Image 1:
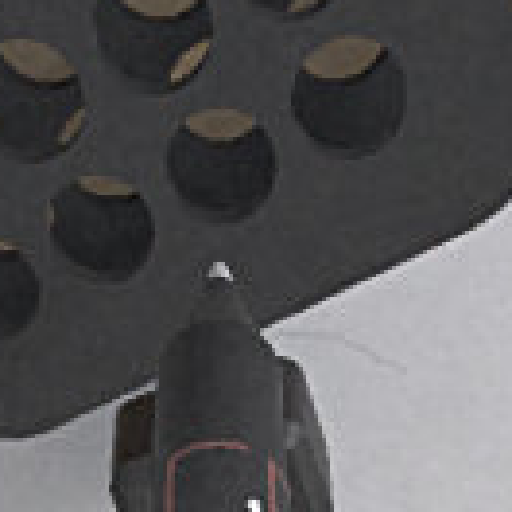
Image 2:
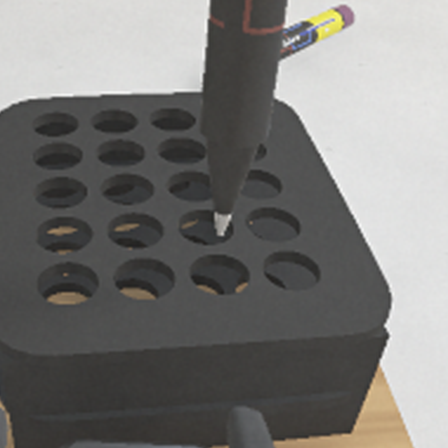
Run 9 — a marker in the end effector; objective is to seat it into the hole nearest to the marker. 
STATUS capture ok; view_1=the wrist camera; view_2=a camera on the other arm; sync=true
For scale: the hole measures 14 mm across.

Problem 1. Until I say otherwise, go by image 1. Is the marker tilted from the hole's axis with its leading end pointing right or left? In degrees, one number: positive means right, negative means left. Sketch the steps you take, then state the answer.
Leading end at [218, 267]
30 mm back along its center line: [219, 401]
If it were straight, that would be at [218, 405]
The difference has a component of 0.3 px right
At about 9.5 px/mm, that's 0.3 / 9.5 = 0.0 mm
Its rear end leans asin(0.0 / 30) = 0° that way
Answer: 0

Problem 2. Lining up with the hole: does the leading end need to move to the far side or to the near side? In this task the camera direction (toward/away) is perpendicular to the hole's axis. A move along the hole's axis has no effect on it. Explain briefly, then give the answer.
Image 1: leading end at [218, 267], hole at [220, 168]
Image 2: leading end at [220, 234], hole at [219, 273]
Let g be the gap along the axis, d the offset away from image 1's camera, and s the offset to the right in image 1
s ≈ -0.2 mm
In image 1 it looks 10.5 mm out along the axis: 0.39 g + 0.92 d = 10.5
In image 2 it looks 8.3 mm out along the axis: 0.75 g - 0.65 d - 0.12 s = 8.3
Solving: g = 15.3 mm, d = 4.9 mm
Answer: near side
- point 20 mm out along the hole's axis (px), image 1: [220, 244]
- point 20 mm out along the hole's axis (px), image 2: [229, 203]
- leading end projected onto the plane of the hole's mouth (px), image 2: [213, 287]
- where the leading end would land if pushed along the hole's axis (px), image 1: [218, 208]

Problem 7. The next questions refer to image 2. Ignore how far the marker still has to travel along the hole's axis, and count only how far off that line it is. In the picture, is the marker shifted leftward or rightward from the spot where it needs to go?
It's shifted leftward.

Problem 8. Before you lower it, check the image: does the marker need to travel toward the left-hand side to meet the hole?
No

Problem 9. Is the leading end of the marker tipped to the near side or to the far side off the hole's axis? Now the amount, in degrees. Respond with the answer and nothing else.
near side, 1°

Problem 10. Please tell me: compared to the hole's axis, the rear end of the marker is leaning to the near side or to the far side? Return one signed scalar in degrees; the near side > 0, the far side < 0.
-1
